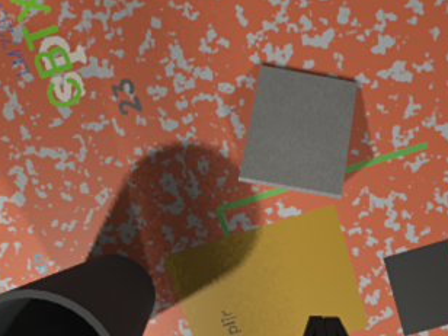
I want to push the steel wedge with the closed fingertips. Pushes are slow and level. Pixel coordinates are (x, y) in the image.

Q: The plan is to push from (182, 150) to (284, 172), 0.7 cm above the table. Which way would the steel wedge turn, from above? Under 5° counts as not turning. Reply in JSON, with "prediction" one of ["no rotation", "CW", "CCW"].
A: {"prediction": "CCW"}

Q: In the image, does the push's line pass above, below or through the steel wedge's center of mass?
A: Below it

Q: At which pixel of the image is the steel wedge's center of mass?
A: (296, 145)

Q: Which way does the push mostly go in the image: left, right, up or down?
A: right
